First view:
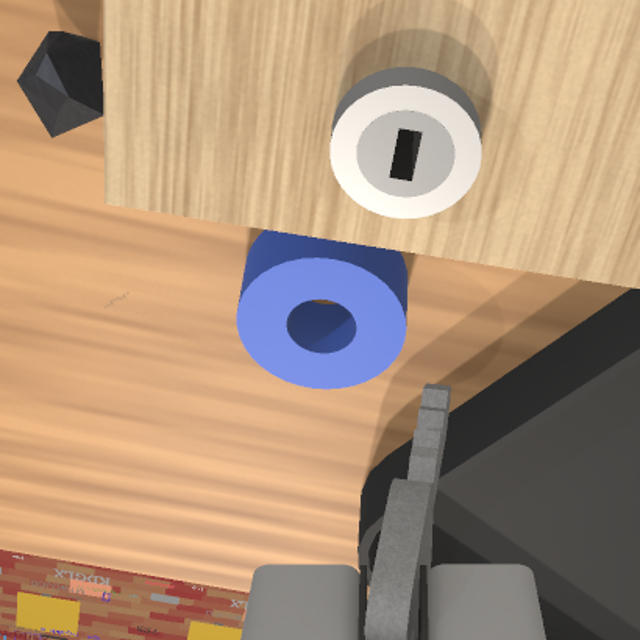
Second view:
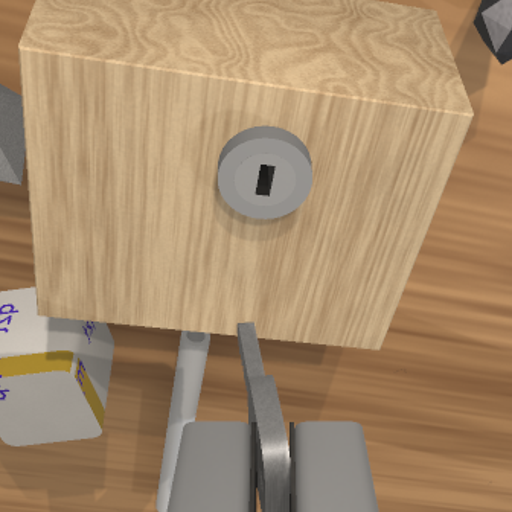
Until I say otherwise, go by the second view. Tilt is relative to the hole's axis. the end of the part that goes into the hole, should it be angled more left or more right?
right
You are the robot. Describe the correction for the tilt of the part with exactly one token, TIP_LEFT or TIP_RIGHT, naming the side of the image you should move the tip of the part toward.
TIP_RIGHT
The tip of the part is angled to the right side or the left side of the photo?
It is angled to the left side.
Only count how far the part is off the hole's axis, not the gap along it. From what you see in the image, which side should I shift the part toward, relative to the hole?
The right
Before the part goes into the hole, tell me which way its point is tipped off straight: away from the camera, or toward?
Away
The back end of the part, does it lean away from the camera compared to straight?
No
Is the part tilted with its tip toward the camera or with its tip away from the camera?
It's tilted 3° with its tip away from the camera.
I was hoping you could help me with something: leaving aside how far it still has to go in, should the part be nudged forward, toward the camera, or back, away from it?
back
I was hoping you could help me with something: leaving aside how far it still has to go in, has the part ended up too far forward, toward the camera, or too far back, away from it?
forward
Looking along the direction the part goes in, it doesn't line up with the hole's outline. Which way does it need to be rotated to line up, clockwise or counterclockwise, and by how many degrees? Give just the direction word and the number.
clockwise 10
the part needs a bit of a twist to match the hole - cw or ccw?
cw
